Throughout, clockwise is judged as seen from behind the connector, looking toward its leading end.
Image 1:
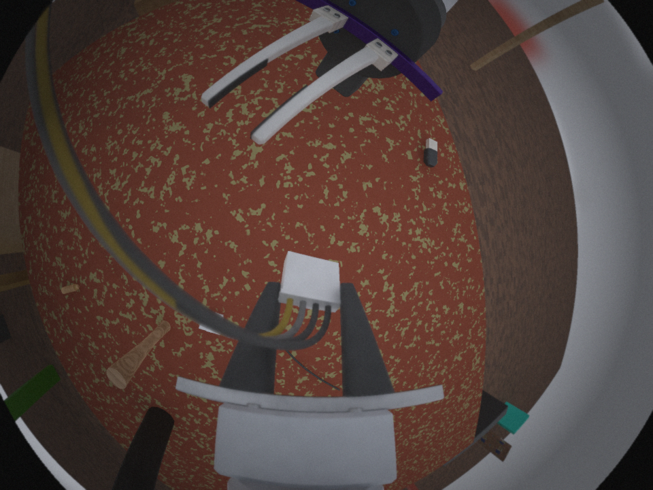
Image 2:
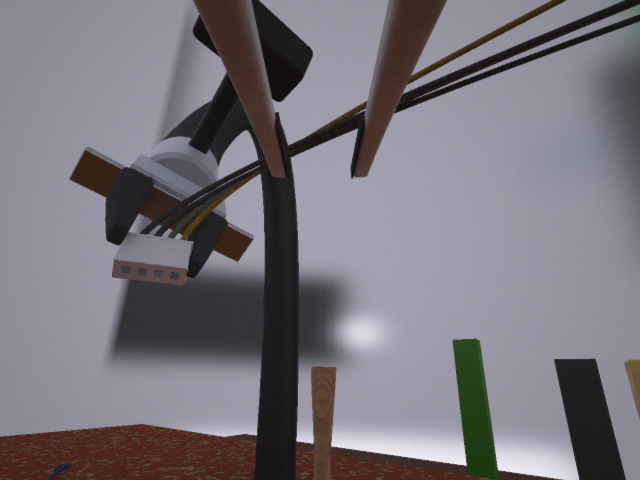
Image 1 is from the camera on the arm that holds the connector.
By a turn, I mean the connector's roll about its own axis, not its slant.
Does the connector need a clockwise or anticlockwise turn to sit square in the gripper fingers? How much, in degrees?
20° anticlockwise
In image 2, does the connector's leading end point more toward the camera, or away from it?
toward
